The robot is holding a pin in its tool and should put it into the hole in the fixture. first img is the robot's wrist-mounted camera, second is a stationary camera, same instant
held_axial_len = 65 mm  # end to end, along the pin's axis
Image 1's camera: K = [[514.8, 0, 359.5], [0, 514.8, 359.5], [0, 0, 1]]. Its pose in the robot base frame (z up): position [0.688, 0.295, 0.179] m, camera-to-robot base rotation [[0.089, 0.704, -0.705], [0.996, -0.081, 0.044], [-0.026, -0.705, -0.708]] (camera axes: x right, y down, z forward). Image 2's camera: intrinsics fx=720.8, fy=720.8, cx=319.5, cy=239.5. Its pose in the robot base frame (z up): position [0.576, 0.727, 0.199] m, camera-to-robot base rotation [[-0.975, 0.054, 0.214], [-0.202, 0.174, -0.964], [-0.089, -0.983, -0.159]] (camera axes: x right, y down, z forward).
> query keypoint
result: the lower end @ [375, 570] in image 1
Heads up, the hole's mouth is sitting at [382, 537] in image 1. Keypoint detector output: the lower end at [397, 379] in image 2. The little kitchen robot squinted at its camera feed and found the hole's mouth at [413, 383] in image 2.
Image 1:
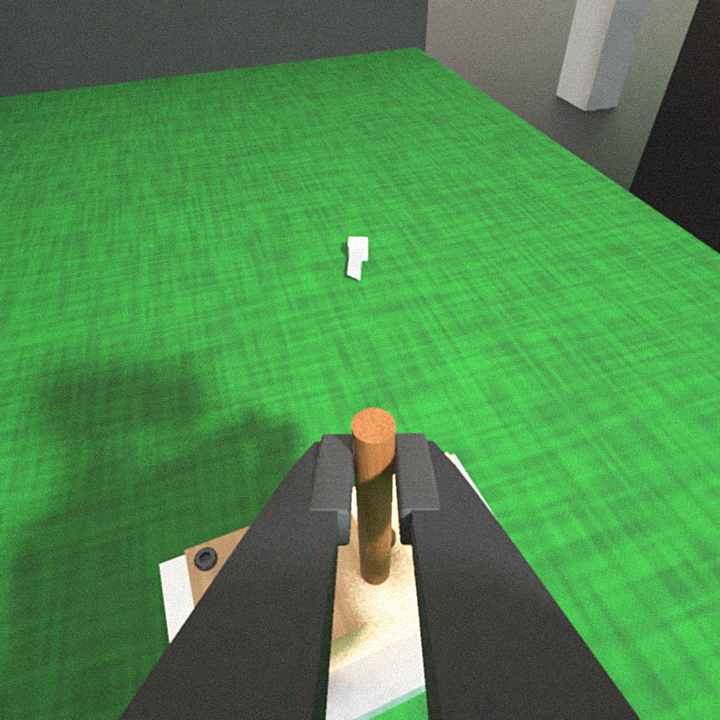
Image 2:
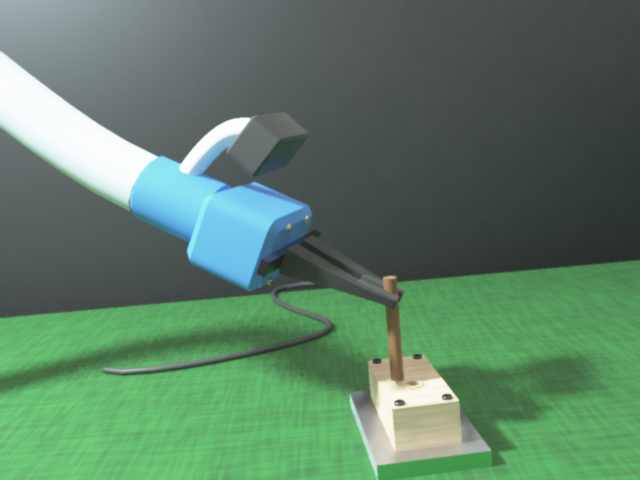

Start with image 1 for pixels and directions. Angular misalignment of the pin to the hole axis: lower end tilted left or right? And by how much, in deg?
0°
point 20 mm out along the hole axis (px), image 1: [382, 502]
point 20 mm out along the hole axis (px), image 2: [411, 352]
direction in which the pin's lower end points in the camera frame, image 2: [0.09, 0.98, 0.16]
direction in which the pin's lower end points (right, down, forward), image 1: [0.03, 0.71, 0.71]
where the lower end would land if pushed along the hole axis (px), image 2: [397, 381]
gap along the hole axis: 1.6 mm
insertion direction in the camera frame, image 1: [0.03, 0.71, 0.71]
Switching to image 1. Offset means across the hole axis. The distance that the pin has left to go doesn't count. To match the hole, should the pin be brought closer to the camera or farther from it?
Farther
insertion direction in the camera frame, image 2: [0.09, 0.98, 0.16]
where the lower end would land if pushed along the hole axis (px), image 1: [375, 572]
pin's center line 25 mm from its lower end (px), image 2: [394, 340]
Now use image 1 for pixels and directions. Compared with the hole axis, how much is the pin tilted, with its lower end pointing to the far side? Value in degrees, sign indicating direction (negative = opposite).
0
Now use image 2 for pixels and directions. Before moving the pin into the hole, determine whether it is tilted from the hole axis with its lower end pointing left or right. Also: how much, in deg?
0°
